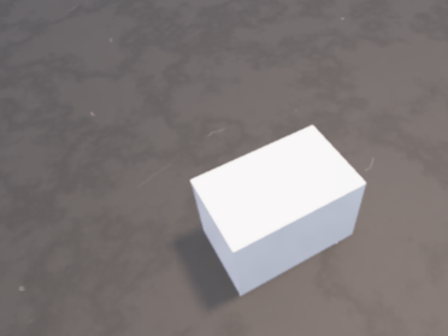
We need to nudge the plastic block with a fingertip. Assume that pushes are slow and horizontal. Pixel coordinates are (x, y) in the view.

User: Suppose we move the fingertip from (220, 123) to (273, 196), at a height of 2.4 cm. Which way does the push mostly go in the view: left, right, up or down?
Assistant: down

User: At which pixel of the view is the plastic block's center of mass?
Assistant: (277, 209)

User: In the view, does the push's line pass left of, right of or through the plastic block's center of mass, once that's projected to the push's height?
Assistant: Through it

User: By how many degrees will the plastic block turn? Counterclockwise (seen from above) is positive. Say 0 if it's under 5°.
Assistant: 0
